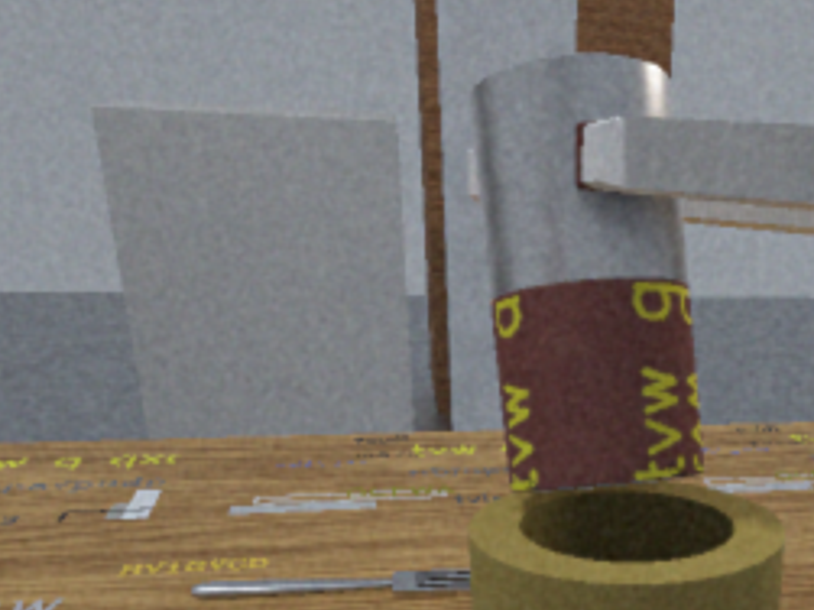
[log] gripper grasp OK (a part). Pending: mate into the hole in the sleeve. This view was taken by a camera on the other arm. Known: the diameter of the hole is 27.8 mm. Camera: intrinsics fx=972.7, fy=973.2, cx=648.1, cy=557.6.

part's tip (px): (608, 483)
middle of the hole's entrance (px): (627, 523)
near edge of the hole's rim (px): (628, 562)
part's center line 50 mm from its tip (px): (570, 93)
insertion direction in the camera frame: [-0.03, 0.93, 0.36]
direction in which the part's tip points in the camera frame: [0.09, 0.99, 0.11]
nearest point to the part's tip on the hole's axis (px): (628, 497)
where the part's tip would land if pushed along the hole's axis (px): (607, 508)

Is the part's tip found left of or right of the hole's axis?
left

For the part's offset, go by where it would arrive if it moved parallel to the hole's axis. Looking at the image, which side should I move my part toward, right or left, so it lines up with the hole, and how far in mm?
Right, 2.6 mm

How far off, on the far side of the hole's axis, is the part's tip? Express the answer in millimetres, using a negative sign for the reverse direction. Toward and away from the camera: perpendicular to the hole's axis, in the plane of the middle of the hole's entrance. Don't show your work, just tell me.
6.0

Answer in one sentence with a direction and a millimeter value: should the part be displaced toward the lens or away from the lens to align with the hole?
It should be displaced 6.0 mm toward the lens.

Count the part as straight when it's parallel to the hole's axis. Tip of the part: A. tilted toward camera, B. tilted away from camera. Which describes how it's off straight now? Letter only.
A

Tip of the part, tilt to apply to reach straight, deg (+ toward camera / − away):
-15°

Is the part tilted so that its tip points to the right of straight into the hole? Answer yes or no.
yes
